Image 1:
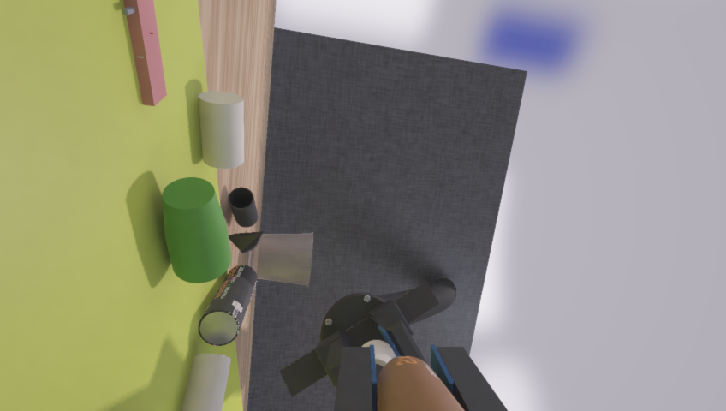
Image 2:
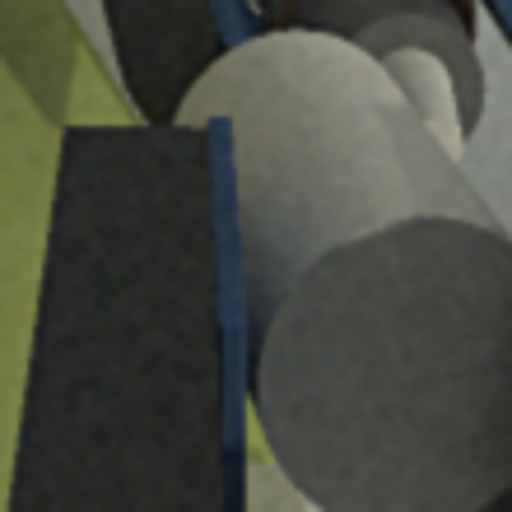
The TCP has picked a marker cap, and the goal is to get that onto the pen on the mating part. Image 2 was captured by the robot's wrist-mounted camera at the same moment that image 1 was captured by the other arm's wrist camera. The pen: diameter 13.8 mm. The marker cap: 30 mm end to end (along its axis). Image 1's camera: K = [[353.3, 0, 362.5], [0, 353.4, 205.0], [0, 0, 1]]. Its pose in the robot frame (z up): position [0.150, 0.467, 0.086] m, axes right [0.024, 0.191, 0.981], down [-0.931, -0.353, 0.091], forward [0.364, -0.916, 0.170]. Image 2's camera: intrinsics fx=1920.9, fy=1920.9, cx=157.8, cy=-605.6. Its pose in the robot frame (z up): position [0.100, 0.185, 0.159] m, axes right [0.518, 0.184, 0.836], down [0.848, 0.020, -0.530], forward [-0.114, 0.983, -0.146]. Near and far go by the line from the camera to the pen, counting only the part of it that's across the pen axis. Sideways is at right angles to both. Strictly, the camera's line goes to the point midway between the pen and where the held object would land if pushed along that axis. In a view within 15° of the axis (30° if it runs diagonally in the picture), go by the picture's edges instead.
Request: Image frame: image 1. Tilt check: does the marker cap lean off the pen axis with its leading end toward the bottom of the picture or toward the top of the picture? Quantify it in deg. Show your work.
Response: Leading end at (372, 384)
30 mm back along its center line: (376, 361)
If it were straight, that would be at (370, 365)
The difference has a component of 4.2 px toward the top of the picture
At about 2.37 px/mm, that's 4.2 / 2.37 = 1.8 mm
Its back end leans asin(1.8 / 30) = 3° that way, so its leading end points toward the bottom of the picture
So: 3 deg down
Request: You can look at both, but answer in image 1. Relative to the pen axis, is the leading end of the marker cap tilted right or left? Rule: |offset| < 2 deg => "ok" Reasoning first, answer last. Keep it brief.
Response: Leading end at (372, 384)
30 mm back along its center line: (376, 361)
If it were straight, that would be at (370, 365)
The difference has a component of 5.9 px right
At about 2.21 px/mm, that's 5.9 / 2.21 = 2.7 mm
Its back end leans asin(2.7 / 30) = 5° that way, so its leading end points left
So: left
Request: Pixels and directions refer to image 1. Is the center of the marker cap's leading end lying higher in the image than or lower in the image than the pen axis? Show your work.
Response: Leading end at (372, 384), pen at (398, 368)
Gap along the axis ≈ 2.1 mm
Pushed straight on, it lands at (372, 385)
Its miss has a component of 17.8 px toward the bottom of the picture
Scale that way ≈ 2.96 px/mm
Offset = 17.8 / 2.96 = 6.0 mm
So: lower
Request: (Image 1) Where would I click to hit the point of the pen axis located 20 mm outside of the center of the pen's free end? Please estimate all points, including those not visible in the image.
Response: (393, 356)
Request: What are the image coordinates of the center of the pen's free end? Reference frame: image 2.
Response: (435, 146)
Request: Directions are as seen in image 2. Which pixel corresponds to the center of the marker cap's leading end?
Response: (289, 154)
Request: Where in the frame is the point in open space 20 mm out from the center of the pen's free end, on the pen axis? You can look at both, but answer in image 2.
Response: (499, 275)
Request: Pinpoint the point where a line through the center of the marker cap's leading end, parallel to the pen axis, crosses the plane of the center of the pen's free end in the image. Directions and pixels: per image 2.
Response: (286, 142)
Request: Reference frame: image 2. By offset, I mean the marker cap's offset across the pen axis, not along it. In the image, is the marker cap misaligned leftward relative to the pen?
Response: Yes
